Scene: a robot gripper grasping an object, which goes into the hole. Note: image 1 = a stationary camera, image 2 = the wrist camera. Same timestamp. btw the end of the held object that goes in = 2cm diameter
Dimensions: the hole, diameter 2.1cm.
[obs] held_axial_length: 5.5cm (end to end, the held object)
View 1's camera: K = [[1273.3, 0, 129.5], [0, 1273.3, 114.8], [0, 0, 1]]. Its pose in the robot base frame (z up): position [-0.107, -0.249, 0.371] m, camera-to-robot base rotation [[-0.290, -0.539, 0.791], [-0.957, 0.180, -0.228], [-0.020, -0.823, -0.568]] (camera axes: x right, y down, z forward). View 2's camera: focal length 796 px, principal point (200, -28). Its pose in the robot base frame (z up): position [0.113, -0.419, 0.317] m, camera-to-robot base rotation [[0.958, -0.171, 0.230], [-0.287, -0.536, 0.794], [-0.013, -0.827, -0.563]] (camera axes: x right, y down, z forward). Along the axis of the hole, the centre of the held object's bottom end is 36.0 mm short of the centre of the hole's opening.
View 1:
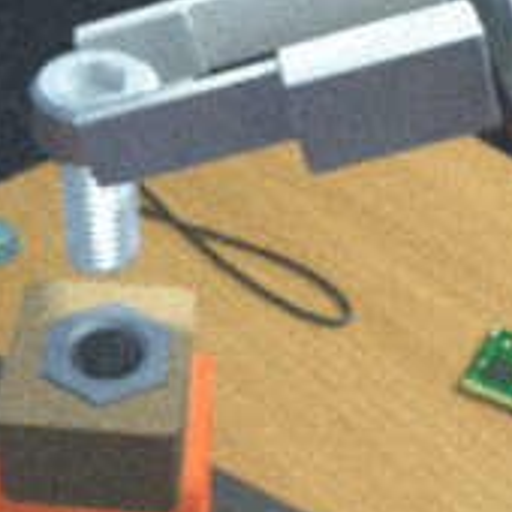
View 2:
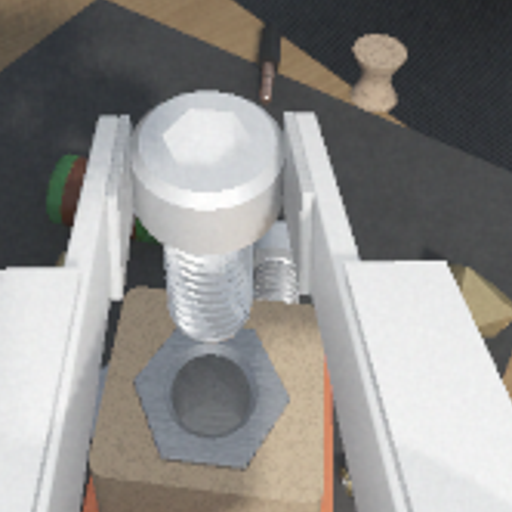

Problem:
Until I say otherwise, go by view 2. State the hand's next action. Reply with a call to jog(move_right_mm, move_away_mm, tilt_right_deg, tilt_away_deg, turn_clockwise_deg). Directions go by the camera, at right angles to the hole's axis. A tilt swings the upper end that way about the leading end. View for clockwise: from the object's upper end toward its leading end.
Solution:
jog(0.0, -0.2, 0, 0, 0)
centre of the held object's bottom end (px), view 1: (102, 252)
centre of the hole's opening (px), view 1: (107, 348)
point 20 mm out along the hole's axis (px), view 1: (104, 296)
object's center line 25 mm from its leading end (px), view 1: (98, 178)
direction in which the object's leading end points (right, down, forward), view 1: [0.02, 0.82, 0.57]
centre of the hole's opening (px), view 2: (210, 388)
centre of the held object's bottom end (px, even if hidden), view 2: (210, 305)
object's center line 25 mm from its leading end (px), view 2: (208, 237)
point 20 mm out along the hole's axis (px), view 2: (210, 344)
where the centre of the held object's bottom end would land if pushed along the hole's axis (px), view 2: (210, 387)
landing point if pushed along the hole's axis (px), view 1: (106, 348)
